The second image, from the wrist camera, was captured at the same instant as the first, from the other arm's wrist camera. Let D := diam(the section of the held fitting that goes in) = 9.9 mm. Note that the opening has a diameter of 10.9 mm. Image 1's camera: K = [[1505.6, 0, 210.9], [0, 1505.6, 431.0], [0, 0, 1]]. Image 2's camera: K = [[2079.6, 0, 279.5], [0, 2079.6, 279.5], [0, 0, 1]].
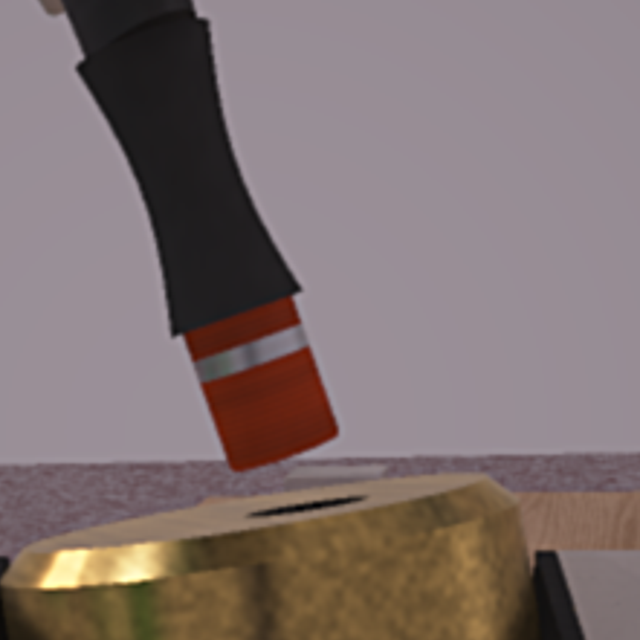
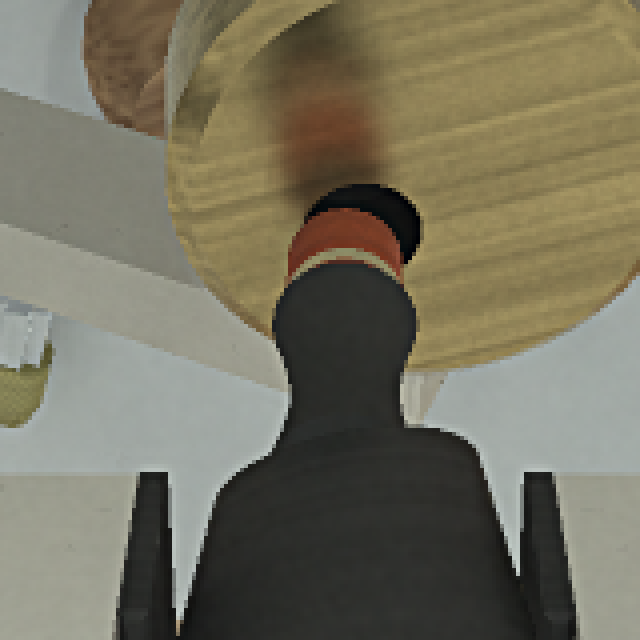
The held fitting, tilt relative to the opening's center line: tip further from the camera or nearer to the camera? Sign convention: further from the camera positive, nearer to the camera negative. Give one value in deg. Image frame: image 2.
11
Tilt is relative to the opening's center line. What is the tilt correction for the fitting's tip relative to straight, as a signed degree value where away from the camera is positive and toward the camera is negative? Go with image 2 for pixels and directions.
-11°
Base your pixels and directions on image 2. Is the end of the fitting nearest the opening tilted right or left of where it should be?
right
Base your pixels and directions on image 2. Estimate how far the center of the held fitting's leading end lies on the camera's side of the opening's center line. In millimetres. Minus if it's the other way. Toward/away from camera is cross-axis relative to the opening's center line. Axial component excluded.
1
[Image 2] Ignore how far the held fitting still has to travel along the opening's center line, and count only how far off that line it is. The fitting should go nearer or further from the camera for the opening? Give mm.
Further, 1 mm.
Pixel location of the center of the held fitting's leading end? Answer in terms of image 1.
(285, 453)
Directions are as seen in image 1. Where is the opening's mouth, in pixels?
(306, 506)
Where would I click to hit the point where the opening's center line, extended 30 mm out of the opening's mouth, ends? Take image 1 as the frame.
(251, 163)
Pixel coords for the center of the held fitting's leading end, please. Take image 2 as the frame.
(344, 257)
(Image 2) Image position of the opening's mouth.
(362, 233)
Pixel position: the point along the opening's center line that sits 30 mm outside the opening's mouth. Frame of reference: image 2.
(390, 460)
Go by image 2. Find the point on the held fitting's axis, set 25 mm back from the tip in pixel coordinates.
(345, 404)
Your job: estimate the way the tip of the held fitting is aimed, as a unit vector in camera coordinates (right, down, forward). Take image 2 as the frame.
[0.03, -0.46, 0.89]
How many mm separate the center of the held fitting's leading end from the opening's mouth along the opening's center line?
5 mm
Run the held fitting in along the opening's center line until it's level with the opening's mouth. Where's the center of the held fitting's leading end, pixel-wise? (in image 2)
(340, 224)
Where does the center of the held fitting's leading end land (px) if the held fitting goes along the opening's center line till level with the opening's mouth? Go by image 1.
(295, 510)
